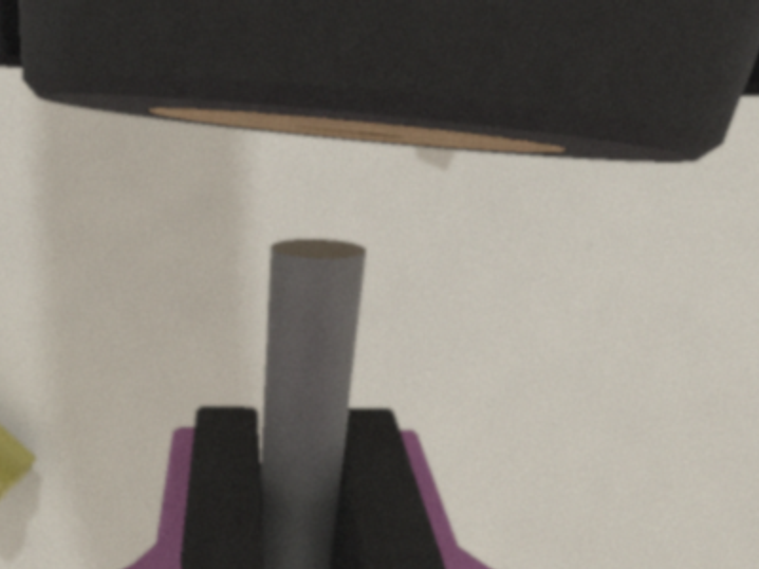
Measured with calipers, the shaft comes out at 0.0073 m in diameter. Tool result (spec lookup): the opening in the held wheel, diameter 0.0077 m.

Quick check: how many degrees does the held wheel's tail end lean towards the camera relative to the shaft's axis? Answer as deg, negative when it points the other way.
-5

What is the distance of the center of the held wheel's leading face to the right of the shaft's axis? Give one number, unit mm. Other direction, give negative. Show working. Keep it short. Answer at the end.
Leading end at (349, 132), shaft at (318, 248)
Gap along the axis ≈ 7.9 mm
Pushed straight on, it lands at (338, 249)
Its miss has a component of 20.2 px to the right
Scale that way ≈ 13.3 px/mm
Offset = 20.2 / 13.3 = 1.5 mm
=> 1.5

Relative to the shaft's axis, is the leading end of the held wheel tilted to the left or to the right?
left

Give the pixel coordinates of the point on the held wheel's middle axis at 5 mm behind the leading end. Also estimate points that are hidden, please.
(362, 47)

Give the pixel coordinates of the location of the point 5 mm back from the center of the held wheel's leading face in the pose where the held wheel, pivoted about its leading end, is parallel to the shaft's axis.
(357, 46)
